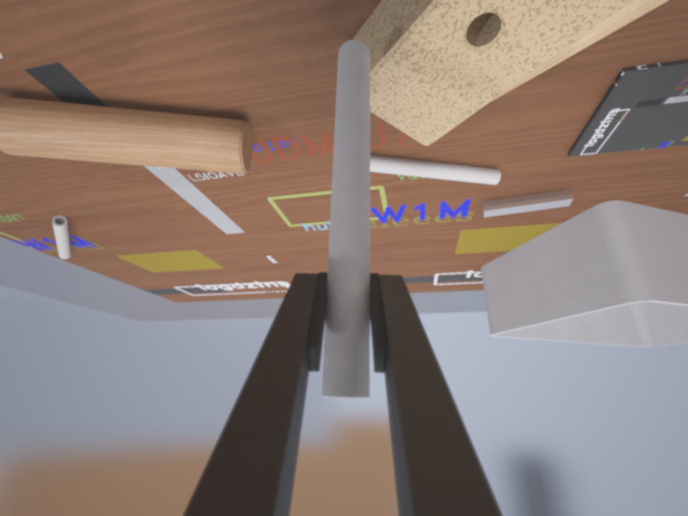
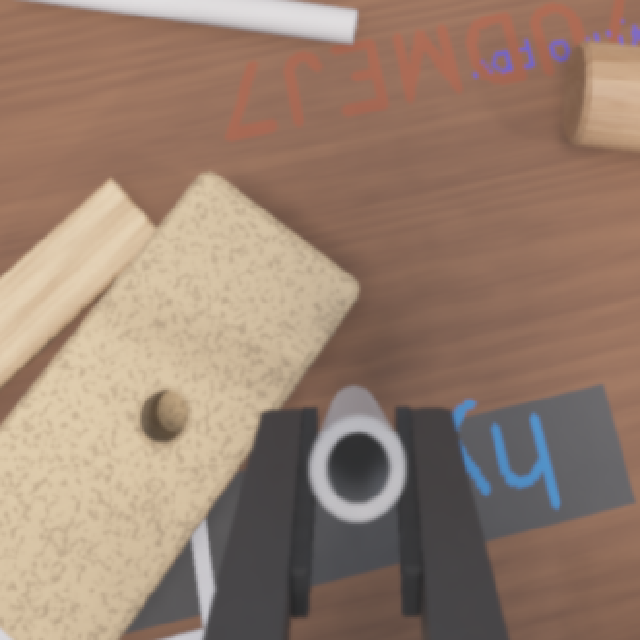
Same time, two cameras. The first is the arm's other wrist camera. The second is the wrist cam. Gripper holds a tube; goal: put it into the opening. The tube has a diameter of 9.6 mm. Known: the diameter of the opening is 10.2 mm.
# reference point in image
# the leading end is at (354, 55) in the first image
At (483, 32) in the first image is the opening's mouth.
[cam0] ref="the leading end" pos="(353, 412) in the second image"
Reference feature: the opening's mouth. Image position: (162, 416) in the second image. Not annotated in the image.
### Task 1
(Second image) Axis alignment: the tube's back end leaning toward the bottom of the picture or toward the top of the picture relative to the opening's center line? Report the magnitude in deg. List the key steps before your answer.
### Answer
Leading end at (353, 412)
50 mm back along its center line: (355, 432)
If it were straight, that would be at (353, 444)
The difference has a component of 12.2 px toward the top of the picture
At about 7.49 px/mm, that's 12.2 / 7.49 = 1.6 mm
Its back end leans asin(1.6 / 50) = 2° that way, so its leading end points toward the bottom of the picture
Answer: 2° up

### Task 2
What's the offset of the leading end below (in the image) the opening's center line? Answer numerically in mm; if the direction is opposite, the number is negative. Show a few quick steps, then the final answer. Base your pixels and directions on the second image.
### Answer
Leading end at (353, 412), opening at (162, 416)
Gap along the axis ≈ 9.4 mm
Pushed straight in, it lands at (353, 407)
Its miss has a component of 8.4 px toward the top of the picture
Scale that way ≈ 5.21 px/mm
Offset = 8.4 / 5.21 = 1.6 mm
Answer: -1.6

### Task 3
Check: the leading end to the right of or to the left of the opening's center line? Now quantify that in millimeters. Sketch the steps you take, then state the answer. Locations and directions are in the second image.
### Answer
Leading end at (353, 412), opening at (162, 416)
Gap along the axis ≈ 9.4 mm
Pushed straight in, it lands at (353, 407)
Its miss has a component of 190.7 px to the right
Scale that way ≈ 4.79 px/mm
Offset = 190.7 / 4.79 = 39.8 mm
Answer: 39.8 mm right
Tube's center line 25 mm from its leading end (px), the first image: (352, 120)
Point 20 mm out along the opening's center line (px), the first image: (493, 78)
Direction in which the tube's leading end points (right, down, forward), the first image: [0.02, -0.94, 0.35]
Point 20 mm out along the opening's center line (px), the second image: (140, 427)
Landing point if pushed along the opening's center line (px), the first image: (354, 34)
